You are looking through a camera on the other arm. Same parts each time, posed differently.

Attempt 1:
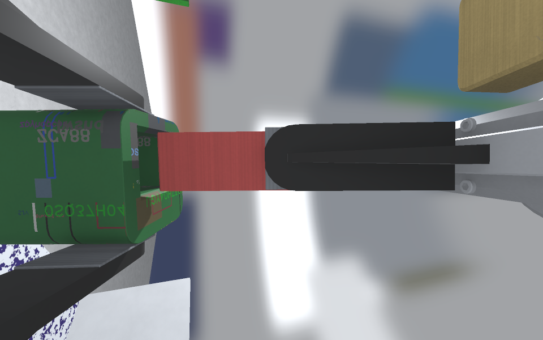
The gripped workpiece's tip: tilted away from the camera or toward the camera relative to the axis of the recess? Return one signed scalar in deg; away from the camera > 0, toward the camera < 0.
0
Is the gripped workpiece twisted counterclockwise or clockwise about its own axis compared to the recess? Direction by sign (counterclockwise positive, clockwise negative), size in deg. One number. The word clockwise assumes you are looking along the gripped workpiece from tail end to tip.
0
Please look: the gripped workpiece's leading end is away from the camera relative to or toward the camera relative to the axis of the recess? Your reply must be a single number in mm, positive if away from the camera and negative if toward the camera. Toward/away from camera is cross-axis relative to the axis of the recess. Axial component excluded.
0.0

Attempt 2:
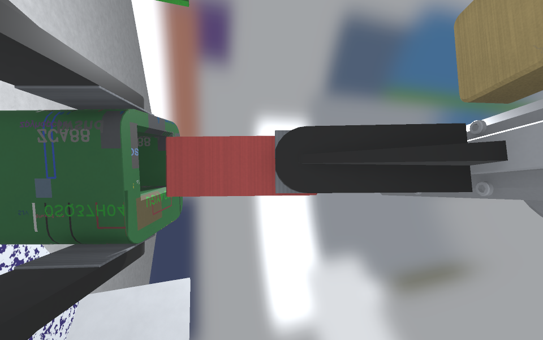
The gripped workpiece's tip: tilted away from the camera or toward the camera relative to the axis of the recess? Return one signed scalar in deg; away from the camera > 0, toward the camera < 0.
-1
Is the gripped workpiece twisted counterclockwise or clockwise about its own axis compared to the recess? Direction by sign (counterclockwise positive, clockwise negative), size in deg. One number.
-4
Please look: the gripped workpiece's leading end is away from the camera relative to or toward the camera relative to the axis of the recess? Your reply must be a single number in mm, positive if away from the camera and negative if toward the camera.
-1.7

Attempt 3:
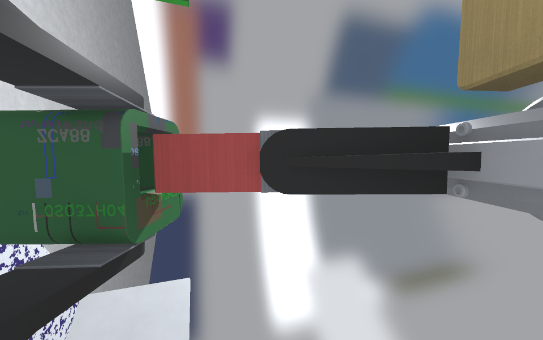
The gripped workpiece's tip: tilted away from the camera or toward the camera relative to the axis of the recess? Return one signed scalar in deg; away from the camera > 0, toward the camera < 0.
0
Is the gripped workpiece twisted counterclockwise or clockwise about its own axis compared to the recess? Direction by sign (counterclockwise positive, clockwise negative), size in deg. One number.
0

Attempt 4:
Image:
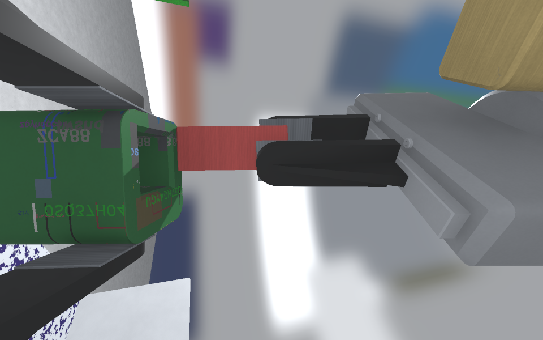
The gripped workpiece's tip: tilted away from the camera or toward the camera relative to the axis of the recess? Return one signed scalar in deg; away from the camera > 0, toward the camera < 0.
0
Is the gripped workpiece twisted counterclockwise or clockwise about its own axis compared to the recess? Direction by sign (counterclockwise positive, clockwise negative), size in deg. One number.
-1
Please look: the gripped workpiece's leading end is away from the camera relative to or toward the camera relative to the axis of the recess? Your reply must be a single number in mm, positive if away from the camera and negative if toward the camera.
28.3

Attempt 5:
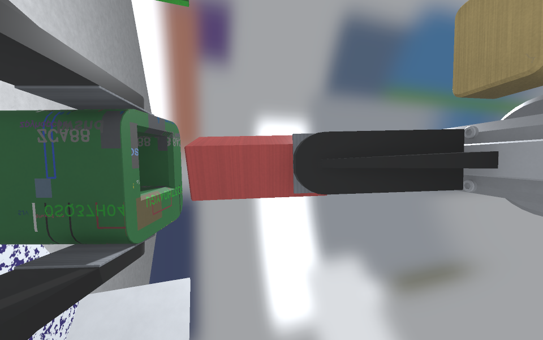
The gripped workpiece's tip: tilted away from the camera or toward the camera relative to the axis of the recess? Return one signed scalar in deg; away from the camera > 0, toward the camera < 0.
-5
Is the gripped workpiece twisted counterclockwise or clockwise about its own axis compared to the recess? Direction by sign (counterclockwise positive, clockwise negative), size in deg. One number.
14
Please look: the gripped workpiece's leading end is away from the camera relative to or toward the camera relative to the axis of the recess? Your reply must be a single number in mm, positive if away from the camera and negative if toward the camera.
1.0

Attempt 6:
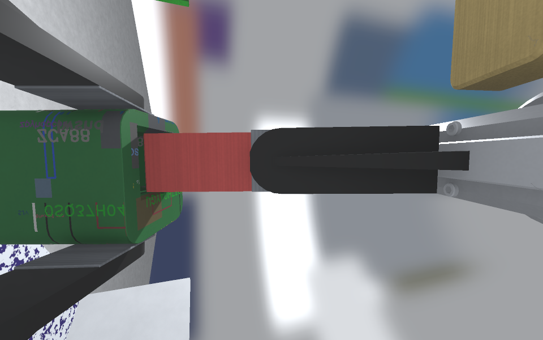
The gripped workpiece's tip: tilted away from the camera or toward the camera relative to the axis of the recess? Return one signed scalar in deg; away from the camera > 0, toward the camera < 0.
0
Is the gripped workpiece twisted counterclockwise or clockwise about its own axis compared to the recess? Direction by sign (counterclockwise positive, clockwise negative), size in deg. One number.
0
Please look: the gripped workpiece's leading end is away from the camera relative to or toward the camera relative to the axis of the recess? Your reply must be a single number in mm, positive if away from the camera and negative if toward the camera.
0.0

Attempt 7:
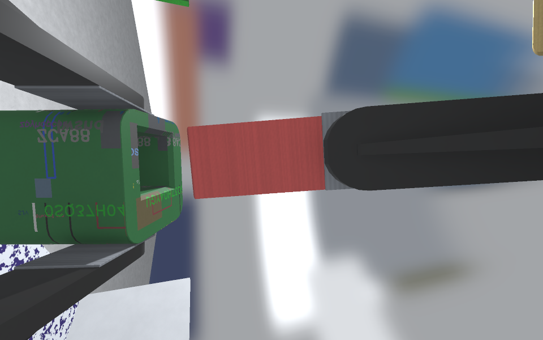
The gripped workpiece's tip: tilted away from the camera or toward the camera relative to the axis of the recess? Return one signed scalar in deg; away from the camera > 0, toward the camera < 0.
1
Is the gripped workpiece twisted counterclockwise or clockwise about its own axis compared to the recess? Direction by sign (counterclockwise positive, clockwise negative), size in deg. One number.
0
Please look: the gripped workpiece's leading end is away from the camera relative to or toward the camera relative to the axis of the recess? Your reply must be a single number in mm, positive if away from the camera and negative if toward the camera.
-15.3

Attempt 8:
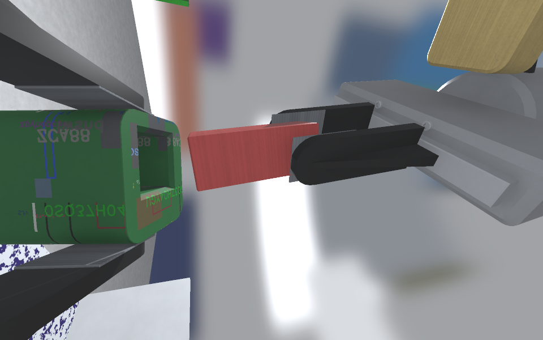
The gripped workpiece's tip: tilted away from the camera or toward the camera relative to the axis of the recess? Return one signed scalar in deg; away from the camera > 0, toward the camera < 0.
-17
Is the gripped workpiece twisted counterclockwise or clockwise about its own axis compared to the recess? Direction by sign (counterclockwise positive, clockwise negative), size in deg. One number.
12
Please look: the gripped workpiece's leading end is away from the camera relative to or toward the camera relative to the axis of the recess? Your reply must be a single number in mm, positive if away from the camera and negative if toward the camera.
2.3
